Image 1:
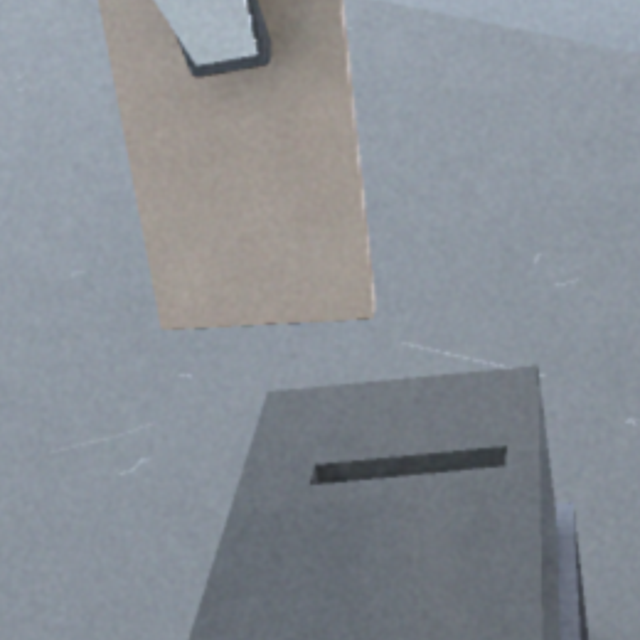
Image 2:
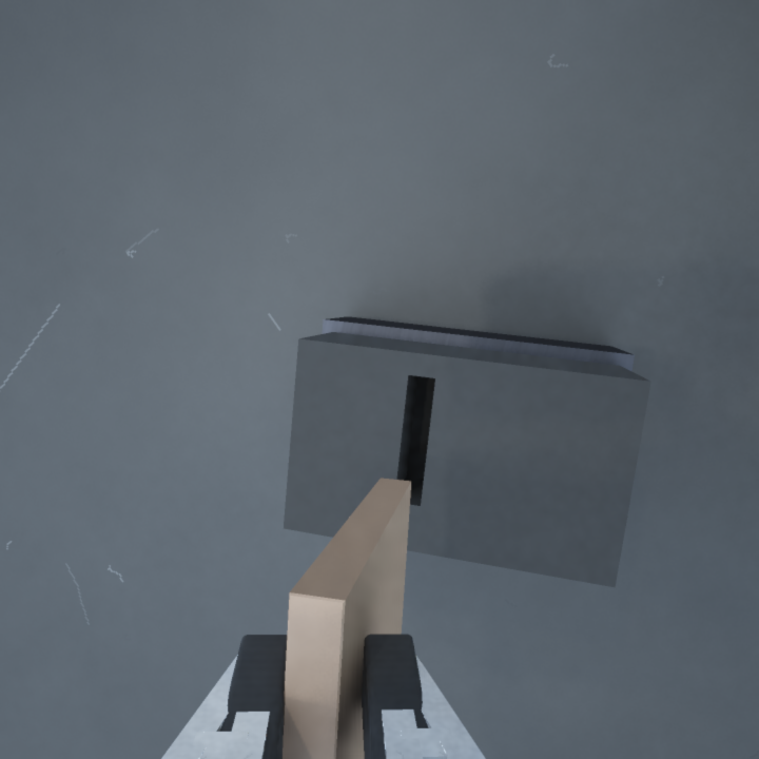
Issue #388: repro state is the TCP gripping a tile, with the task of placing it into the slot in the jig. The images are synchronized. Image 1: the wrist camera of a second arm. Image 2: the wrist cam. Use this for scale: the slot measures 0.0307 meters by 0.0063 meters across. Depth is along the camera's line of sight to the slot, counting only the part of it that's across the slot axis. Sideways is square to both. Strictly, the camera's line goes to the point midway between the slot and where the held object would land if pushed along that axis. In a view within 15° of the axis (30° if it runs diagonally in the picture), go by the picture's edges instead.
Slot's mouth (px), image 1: (409, 465)
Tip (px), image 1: (270, 316)
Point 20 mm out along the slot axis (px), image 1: (388, 352)
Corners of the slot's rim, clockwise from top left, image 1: (314, 464), (506, 445), (506, 466), (309, 485)
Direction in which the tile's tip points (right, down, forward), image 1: [0.00, 0.86, 0.52]
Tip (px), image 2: (391, 557)
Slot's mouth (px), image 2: (414, 441)
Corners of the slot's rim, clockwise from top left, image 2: (408, 374), (435, 378), (420, 506), (394, 501)
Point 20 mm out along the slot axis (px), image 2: (401, 464)
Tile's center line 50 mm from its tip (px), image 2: (315, 724)
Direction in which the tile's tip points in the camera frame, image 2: [0.18, -0.06, 0.98]
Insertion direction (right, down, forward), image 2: [0.18, -0.13, 0.97]
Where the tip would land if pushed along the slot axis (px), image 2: (410, 507)
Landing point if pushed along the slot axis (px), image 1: (307, 478)
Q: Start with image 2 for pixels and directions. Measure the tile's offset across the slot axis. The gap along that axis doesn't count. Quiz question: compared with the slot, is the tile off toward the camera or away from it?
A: Away from it
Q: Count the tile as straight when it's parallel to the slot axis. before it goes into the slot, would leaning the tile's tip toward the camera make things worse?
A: no
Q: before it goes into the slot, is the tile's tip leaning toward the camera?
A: no
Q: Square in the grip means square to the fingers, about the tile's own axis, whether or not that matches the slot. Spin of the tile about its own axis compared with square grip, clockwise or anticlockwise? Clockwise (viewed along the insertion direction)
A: Clockwise
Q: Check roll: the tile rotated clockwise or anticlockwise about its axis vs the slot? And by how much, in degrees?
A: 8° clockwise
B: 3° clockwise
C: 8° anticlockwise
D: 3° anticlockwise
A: D
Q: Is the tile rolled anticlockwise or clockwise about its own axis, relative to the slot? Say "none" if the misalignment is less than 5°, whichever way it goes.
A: none
